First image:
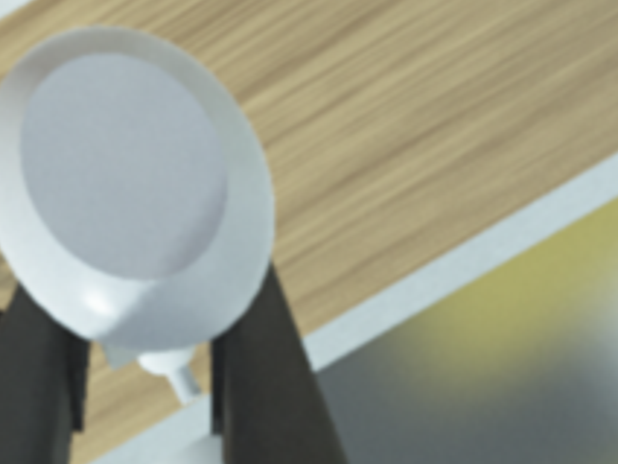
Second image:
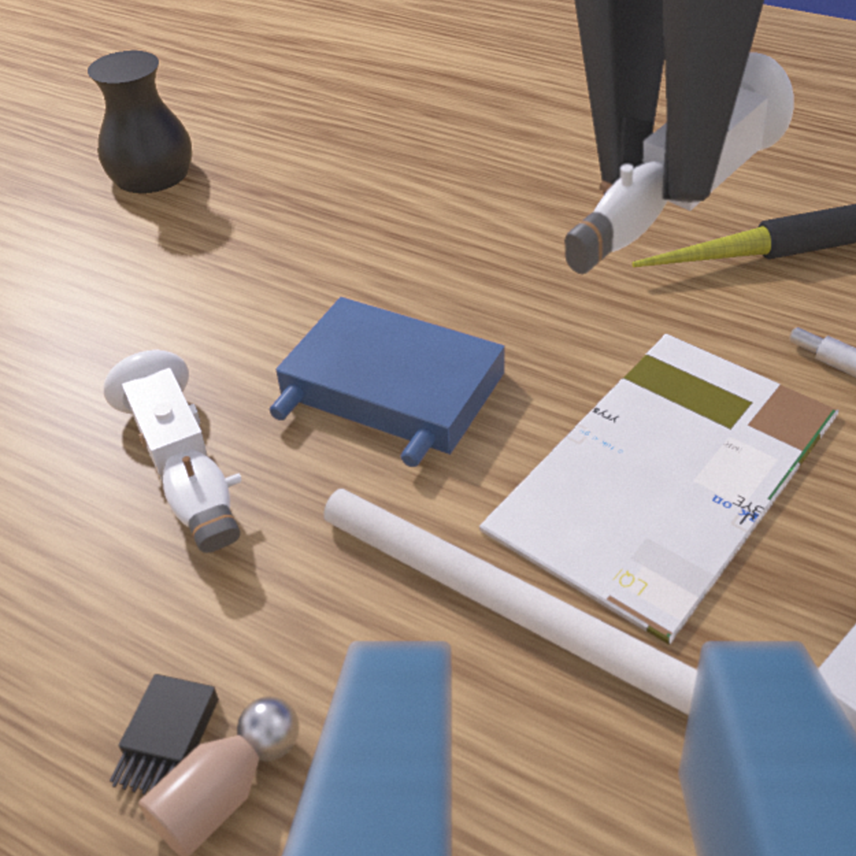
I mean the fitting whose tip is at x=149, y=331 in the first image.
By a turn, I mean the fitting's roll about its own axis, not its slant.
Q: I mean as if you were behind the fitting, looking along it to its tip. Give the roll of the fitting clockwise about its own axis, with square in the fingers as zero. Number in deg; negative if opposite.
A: -28
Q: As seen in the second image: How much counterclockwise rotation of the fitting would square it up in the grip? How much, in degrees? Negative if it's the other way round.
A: 28
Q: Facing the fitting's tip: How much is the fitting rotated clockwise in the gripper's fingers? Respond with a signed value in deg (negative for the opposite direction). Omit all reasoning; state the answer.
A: 28
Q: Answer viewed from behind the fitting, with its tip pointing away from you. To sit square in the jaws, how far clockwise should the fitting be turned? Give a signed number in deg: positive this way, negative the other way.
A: 28
